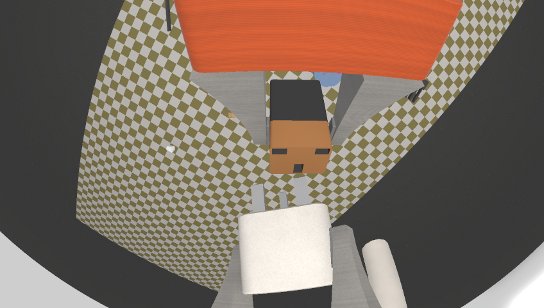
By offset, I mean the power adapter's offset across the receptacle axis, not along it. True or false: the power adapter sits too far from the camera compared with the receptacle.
True
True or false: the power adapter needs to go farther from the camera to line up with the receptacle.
False
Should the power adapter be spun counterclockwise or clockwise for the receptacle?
Clockwise
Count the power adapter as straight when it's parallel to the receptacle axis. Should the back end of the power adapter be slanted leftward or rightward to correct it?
It should be slanted leftward.
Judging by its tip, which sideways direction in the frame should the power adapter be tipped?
Right
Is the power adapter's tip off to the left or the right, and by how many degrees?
The left, 5°
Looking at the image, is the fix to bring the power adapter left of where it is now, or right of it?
The fix is to bring it right.
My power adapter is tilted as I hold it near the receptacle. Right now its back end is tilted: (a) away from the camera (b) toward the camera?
a
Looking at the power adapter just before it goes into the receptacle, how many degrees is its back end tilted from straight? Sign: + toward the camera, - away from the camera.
-2°
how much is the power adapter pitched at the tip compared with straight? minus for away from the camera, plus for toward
+2°
